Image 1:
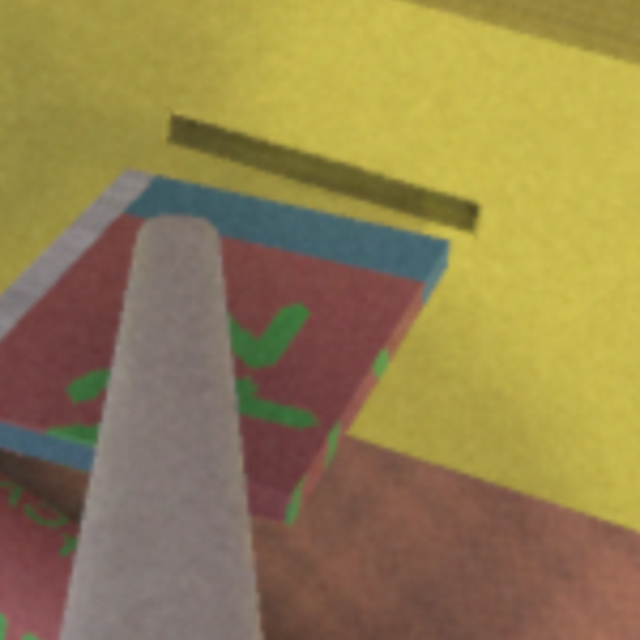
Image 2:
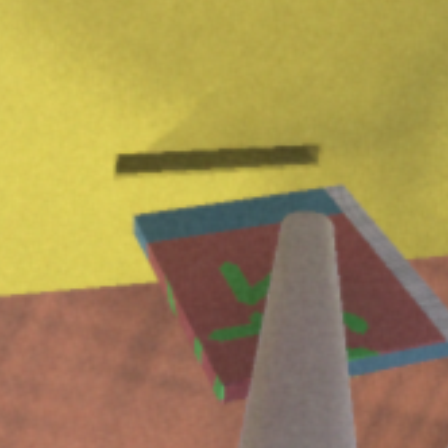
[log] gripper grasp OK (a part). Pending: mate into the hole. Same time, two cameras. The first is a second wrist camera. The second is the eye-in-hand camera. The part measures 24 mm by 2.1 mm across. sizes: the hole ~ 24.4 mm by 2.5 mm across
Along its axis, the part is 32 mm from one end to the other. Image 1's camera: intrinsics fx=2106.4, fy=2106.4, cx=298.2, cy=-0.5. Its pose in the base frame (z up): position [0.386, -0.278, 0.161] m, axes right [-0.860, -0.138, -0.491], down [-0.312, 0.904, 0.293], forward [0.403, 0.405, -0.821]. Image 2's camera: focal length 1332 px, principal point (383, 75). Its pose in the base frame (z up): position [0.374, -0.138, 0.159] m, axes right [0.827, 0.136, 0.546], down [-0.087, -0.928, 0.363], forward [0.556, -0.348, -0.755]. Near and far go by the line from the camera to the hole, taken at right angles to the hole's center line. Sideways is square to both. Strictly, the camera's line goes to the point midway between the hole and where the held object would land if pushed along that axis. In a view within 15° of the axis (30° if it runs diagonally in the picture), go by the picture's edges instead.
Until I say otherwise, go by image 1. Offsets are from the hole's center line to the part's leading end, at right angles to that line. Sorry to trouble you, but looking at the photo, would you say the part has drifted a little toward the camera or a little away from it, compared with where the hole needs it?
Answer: toward

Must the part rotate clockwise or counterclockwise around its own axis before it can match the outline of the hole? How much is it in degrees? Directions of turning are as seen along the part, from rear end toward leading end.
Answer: Clockwise, 5 deg

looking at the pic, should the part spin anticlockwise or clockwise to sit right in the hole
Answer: clockwise

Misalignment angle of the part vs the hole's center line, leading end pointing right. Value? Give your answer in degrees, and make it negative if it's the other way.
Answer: 0

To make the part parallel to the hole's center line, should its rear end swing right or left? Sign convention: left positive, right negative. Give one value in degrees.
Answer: 0

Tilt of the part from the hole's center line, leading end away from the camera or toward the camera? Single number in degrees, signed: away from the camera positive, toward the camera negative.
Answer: 0
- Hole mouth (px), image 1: (317, 174)
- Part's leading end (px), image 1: (284, 215)
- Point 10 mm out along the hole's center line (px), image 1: (270, 233)
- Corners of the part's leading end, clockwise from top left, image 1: (128, 167), (451, 238), (448, 265), (127, 193)
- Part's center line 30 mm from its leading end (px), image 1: (105, 440)
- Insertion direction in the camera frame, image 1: [0.34, -0.34, 0.88]
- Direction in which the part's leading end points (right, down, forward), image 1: [0.34, -0.34, 0.88]
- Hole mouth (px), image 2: (222, 160)
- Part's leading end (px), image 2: (240, 206)
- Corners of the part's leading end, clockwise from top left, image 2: (132, 214), (342, 183), (341, 200), (132, 231)
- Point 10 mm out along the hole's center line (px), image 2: (249, 199)
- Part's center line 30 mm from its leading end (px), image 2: (341, 356)
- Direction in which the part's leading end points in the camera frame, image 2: [-0.40, -0.37, 0.84]
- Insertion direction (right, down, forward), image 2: [-0.40, -0.37, 0.84]
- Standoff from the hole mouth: 9 mm
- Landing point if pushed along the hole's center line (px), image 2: (216, 170)
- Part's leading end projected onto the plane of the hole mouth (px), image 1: (327, 161)

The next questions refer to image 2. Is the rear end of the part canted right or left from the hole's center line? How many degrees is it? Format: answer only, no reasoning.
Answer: 0 deg

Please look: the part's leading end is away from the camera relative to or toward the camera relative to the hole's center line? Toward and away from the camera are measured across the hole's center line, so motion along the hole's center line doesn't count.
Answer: Away

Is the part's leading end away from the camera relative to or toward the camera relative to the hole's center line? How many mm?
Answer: Away, 1 mm
